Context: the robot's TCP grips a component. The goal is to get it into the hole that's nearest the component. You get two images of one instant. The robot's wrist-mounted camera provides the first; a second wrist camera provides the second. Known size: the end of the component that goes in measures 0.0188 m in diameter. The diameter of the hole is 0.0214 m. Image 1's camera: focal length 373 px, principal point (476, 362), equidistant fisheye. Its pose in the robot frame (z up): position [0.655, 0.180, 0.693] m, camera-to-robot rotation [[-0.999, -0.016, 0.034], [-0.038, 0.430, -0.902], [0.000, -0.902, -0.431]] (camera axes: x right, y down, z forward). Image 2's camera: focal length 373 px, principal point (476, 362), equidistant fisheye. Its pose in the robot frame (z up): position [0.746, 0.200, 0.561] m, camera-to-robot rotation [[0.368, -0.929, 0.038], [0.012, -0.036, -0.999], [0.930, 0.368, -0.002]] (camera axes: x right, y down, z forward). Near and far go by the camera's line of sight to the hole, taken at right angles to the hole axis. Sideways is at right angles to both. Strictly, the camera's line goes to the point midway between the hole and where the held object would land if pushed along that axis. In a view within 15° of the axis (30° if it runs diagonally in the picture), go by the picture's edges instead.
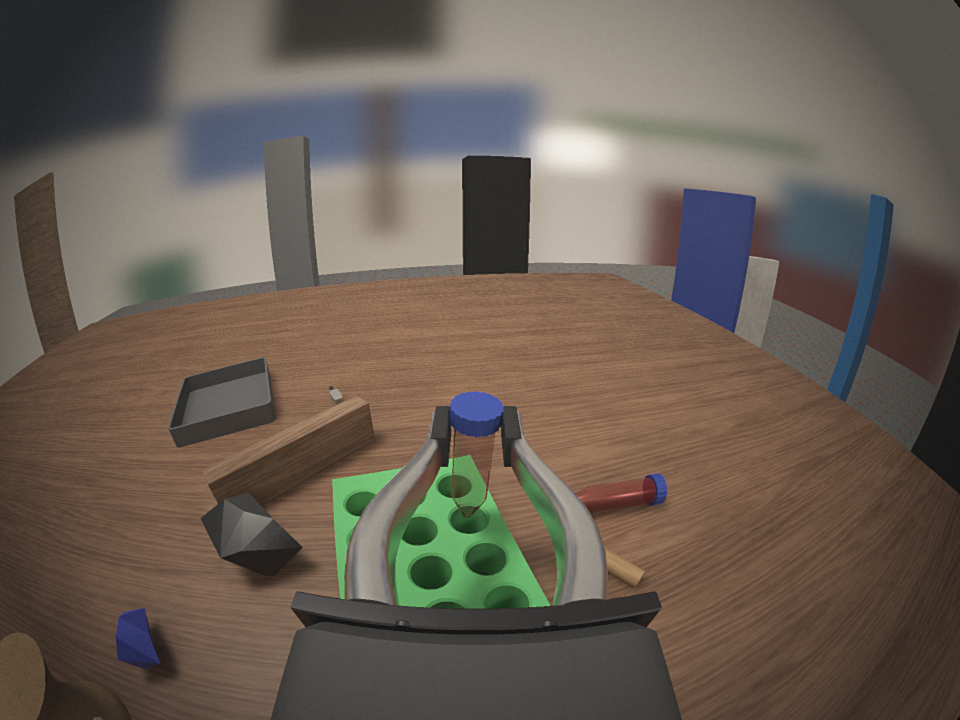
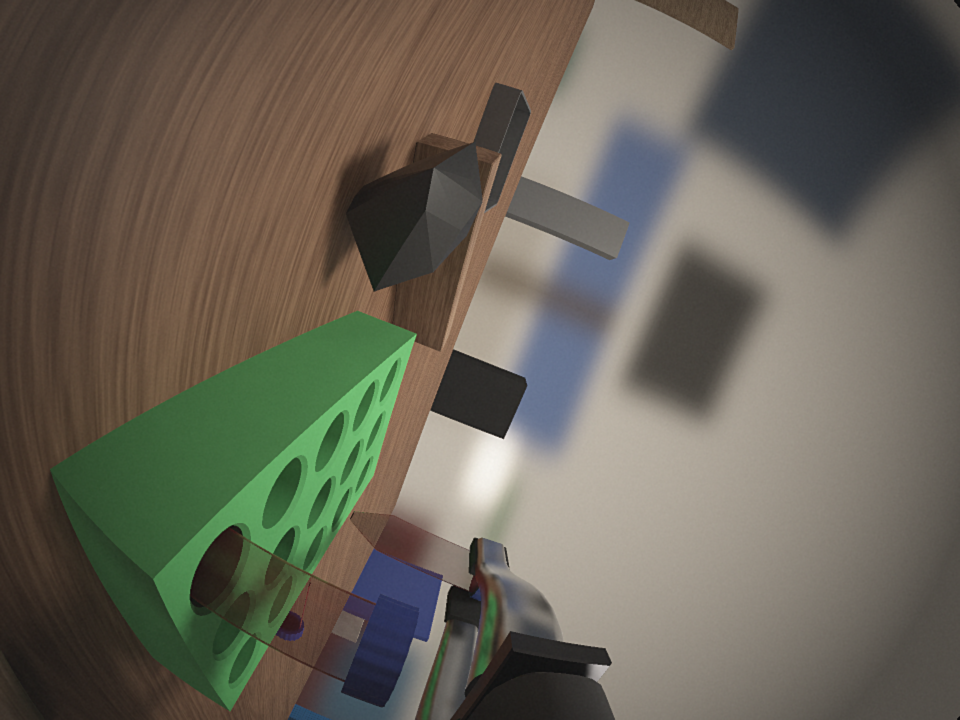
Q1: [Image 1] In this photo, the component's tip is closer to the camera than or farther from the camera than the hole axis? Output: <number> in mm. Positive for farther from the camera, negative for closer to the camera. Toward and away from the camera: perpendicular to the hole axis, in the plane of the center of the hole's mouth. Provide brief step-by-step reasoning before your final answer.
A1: Image 1: leading end at (467, 514), hole at (468, 518)
Image 2: leading end at (352, 515), hole at (342, 509)
Let g be the gap along the axis, d the offset away from image 1's camera, and s the offset to the right in image 1
s ≈ -0.8 mm
In image 1 it looks 1.9 mm out along the axis: 0.65 g + 0.76 d = 1.9
In image 2 it looks 5.3 mm out along the axis: 0.98 g + 0.16 d + 0.09 s = 5.3
Solving: g = 5.9 mm, d = -2.5 mm
Answer: -2.5
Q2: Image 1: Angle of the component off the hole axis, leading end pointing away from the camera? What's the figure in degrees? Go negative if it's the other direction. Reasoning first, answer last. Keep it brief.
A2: Leading end at (467, 514)
50 mm back along its center line: (473, 446)
If it were straight, that would be at (465, 445)
The difference has a component of 1.5 px closer to the camera
At about 1.31 px/mm, that's 1.5 / 1.31 = 1.1 mm
Its back end leans asin(1.1 / 50) = 1° that way, so its leading end points farther from the camera
Answer: 1
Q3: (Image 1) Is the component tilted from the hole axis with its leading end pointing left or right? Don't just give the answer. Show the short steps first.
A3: Leading end at (467, 514)
50 mm back along its center line: (473, 446)
If it were straight, that would be at (465, 445)
The difference has a component of 7.5 px right
At about 2.13 px/mm, that's 7.5 / 2.13 = 3.5 mm
Its back end leans asin(3.5 / 50) = 4° that way, so its leading end points left
Answer: Left
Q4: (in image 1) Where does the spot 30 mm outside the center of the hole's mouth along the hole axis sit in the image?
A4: (468, 480)
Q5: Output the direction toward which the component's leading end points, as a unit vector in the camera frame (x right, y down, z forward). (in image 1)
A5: [-0.07, 0.89, 0.45]
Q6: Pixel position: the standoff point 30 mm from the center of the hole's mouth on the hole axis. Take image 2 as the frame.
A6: (400, 534)
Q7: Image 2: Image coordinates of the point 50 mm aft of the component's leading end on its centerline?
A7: (449, 562)
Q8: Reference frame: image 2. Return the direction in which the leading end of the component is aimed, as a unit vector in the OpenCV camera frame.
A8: [-0.90, -0.43, 0.02]
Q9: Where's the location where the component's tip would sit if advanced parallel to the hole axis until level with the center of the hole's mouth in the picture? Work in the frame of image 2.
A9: (340, 510)
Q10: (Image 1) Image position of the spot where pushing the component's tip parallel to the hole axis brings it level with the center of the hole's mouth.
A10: (467, 521)
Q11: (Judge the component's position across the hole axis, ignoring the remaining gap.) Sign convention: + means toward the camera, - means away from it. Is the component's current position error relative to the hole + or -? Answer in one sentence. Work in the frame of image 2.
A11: The error is +.
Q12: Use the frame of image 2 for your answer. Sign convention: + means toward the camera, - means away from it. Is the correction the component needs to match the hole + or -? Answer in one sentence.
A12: The correction is -.
